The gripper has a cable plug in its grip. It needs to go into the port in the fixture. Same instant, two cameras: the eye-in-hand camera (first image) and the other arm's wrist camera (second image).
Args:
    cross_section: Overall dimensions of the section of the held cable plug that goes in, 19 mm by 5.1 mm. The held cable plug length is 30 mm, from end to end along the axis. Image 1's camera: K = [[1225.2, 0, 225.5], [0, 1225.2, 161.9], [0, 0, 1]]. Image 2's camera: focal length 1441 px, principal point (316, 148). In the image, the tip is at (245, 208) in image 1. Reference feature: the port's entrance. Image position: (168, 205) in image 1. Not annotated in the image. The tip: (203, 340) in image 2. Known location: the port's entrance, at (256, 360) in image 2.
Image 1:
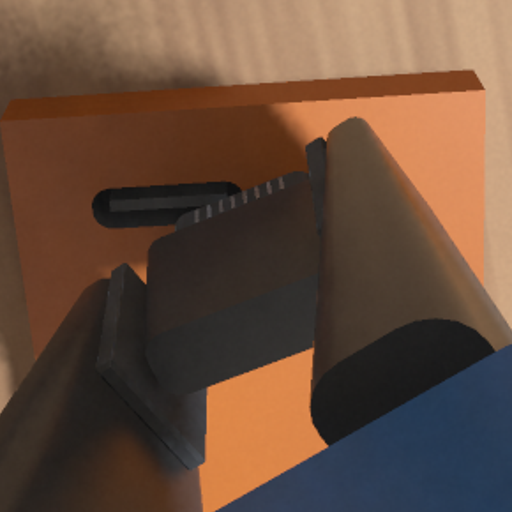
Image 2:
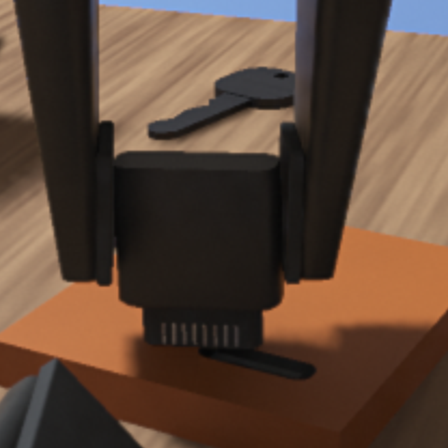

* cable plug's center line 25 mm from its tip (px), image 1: (258, 308)
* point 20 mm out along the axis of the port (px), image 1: (159, 277)
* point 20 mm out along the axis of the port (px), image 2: (256, 241)
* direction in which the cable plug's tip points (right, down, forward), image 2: [0.02, 0.95, 0.31]
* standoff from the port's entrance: 1 mm
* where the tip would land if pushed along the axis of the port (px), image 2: (203, 343)
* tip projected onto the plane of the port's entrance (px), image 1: (245, 207)
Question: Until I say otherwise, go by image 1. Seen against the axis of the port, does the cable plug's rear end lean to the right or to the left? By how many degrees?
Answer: right, 3°
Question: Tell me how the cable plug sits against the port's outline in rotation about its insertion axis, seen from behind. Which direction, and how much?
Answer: Counterclockwise, 18 degrees
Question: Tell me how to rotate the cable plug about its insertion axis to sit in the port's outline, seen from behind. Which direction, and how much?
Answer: Clockwise, 18 degrees
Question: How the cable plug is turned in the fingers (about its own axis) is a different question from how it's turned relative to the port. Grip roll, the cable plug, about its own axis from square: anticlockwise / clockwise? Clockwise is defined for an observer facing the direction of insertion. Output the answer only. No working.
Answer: clockwise
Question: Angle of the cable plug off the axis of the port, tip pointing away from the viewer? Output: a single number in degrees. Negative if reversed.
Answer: -1
